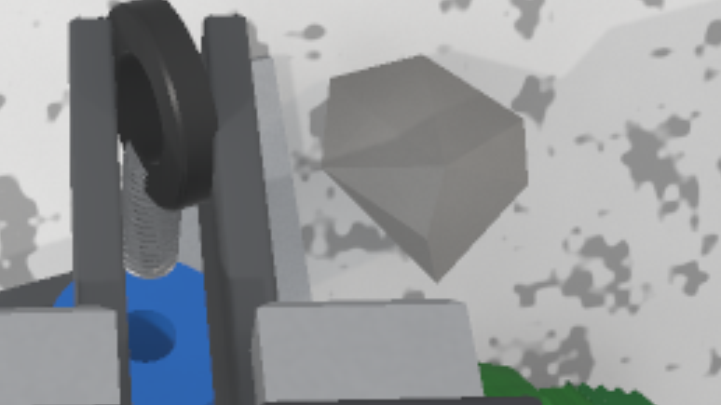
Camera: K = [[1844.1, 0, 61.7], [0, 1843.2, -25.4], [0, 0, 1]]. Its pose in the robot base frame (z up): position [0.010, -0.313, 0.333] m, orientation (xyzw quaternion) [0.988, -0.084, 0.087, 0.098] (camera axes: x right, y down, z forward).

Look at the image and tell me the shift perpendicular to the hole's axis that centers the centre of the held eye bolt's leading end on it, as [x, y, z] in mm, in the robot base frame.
[0.0, 0.1, -0.1]
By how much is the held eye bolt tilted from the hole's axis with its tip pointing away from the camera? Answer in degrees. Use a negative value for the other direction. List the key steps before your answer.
If it were straight, the held eye bolt would be seen about 37° from end-on
It's seen about 40° from end-on
Its tail end leans 40 - 37 = 3° further from the camera, so its tip points nearer to the camera
Final answer: -3
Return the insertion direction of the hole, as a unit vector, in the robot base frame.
[-0.01, -0.84, -0.54]
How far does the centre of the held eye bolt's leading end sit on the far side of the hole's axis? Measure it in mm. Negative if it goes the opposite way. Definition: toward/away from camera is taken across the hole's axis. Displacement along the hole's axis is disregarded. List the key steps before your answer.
Tip at [148, 257], hole at [144, 335]
Gap along the axis ≈ 11.2 mm
Pushed straight in, it lands at [145, 337]
Its miss has a component of 1.3 px nearer to the camera
Scale that way ≈ 9.7 px/mm
Offset = 1.3 / 9.7 = 0.1 mm
Final answer: -0.1
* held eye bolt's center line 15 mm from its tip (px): [156, 130]
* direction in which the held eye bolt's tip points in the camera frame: [-0.01, 0.75, 0.66]
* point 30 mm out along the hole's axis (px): [153, 101]
